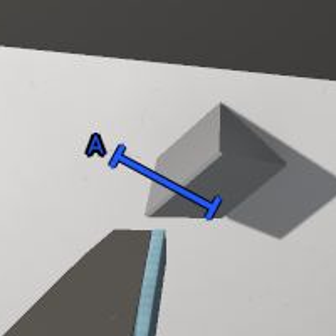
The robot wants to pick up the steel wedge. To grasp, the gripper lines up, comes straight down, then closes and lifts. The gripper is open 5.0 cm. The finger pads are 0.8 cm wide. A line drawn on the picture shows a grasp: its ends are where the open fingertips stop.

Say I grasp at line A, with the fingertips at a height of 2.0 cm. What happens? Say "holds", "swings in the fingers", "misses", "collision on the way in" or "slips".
swings in the fingers
